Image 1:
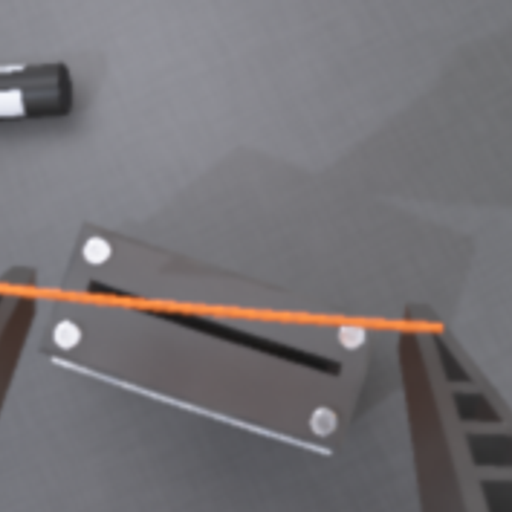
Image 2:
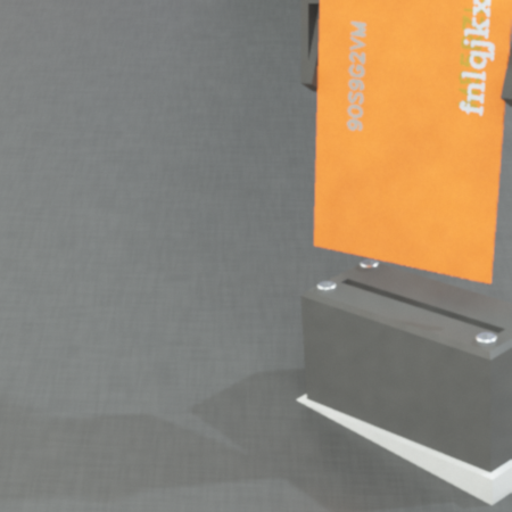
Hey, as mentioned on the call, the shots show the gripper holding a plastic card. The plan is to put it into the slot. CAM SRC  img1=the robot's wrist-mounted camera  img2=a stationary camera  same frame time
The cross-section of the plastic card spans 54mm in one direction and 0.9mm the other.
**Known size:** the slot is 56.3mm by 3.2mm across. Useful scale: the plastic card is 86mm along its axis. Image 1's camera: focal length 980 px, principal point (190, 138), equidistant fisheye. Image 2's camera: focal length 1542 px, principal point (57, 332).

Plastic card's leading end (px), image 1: (236, 315)
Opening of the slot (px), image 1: (213, 328)
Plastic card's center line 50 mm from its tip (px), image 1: (219, 312)
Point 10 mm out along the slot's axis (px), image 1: (212, 326)
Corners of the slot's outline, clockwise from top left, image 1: (90, 279), (343, 363), (338, 377), (85, 293)
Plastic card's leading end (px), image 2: (399, 264)
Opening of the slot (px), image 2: (419, 304)
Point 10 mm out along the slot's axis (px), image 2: (418, 272)
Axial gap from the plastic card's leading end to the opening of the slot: 12.9 mm
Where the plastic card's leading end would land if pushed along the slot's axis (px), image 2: (400, 305)
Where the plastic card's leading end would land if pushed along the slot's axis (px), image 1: (236, 319)
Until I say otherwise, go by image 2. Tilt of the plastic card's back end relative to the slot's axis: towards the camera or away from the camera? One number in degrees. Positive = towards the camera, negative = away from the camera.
-2
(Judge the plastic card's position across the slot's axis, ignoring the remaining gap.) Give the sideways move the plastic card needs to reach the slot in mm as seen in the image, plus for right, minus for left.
+5.2 mm
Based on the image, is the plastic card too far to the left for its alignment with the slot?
Yes
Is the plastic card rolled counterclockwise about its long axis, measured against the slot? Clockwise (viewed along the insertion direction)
Yes
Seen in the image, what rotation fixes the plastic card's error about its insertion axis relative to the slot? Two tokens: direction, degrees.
clockwise 13
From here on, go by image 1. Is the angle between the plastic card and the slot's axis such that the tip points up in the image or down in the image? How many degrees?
Up, 3°
